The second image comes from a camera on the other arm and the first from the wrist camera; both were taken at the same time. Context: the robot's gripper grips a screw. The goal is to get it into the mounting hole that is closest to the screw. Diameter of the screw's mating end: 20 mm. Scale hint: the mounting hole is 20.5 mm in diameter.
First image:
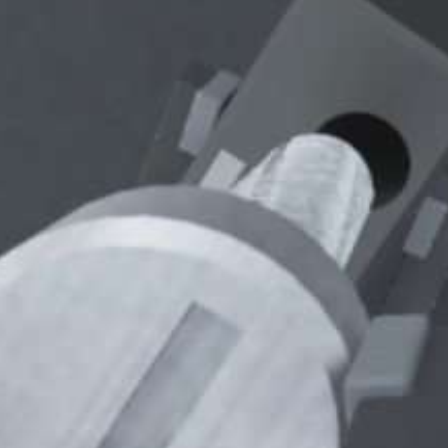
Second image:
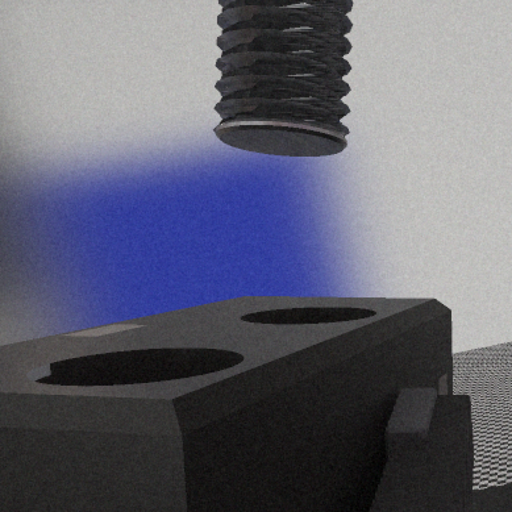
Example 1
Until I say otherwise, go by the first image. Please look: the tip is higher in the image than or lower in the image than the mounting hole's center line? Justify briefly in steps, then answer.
Tip at [317, 187], mounting hole at [359, 161]
Gap along the axis ≈ 26.1 mm
Pushed straight in, it lands at [345, 148]
Its miss has a component of 13.9 px up in the image
Scale that way ≈ 4.88 px/mm
Offset = 13.9 / 4.88 = 2.8 mm
Answer: higher
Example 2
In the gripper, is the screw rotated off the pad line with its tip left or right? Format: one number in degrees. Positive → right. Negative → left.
-5
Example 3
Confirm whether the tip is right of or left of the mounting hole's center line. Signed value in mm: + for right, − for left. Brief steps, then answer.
Tip at [317, 187], mounting hole at [359, 161]
Gap along the axis ≈ 26.1 mm
Pushed straight in, it lands at [345, 148]
Its miss has a component of 12.5 px left
Scale that way ≈ 5.05 px/mm
Offset = 12.5 / 5.05 = 2.5 mm
Answer: -2.5
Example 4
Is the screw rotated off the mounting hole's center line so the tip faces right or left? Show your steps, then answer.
Tip at [317, 187]
50 mm back along its center line: [269, 254]
If it were straight, that would be at [240, 294]
The difference has a component of 31.8 px right
At about 7.21 px/mm, that's 31.8 / 7.21 = 4.4 mm
Its rear end leans asin(4.4 / 50) = 5° that way, so its tip points left
Answer: left
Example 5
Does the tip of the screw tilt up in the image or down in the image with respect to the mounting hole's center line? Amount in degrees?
6 degrees down
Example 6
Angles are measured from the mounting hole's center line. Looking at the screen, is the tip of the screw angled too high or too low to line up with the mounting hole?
Too low
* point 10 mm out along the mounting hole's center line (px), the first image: [349, 176]
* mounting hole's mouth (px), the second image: [309, 314]
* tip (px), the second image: [282, 144]
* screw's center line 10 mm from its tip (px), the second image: [284, 78]
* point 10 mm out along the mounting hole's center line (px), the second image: [307, 250]
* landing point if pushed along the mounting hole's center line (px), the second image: [290, 313]
